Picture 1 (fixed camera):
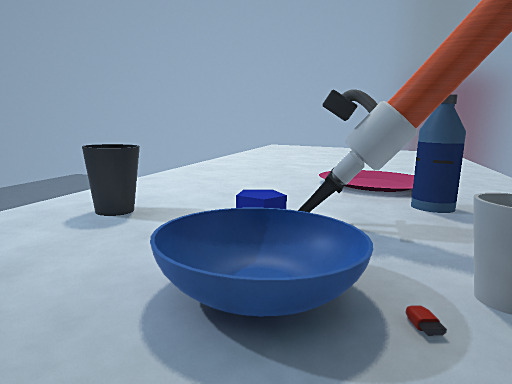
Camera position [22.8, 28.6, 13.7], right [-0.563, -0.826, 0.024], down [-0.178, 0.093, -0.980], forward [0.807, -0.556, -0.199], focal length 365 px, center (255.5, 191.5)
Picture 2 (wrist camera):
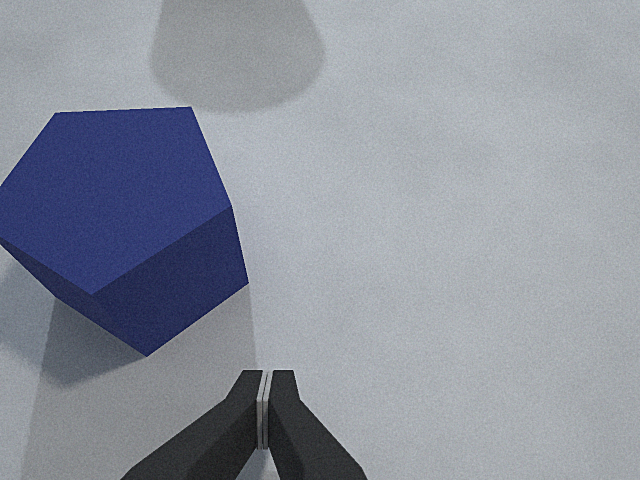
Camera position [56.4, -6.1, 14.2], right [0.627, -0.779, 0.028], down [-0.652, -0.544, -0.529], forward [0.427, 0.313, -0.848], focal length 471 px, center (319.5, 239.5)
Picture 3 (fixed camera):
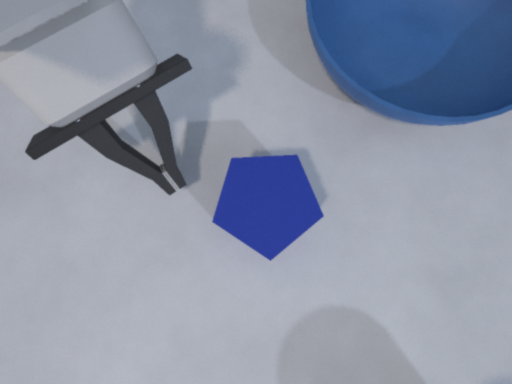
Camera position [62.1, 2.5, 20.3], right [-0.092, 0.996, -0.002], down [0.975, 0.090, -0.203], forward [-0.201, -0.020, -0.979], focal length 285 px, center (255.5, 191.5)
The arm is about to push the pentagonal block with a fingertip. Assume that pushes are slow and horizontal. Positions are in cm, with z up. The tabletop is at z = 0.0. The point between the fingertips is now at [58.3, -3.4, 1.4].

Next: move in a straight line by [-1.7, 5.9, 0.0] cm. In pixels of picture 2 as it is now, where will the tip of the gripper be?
[77, 306]

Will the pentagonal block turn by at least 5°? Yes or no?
Yes

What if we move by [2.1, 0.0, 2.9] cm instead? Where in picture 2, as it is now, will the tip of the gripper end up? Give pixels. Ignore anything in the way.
[320, 288]

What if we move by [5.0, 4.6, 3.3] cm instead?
[259, 117]

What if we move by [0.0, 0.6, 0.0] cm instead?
[250, 377]
